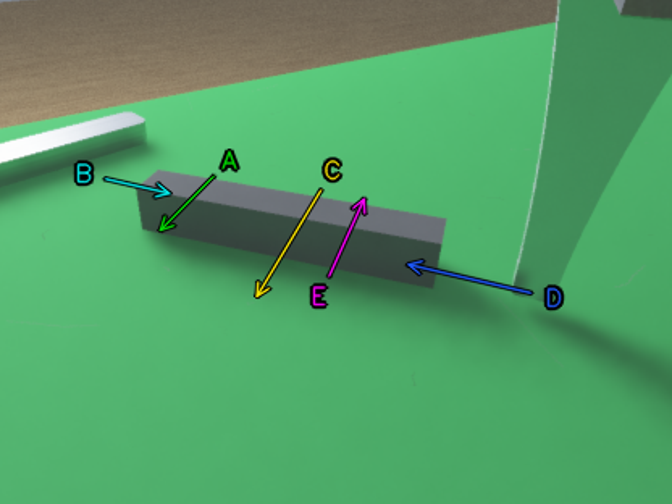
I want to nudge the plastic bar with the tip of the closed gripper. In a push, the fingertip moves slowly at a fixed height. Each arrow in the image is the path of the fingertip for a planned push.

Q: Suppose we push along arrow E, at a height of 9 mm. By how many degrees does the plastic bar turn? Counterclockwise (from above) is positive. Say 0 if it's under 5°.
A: 42
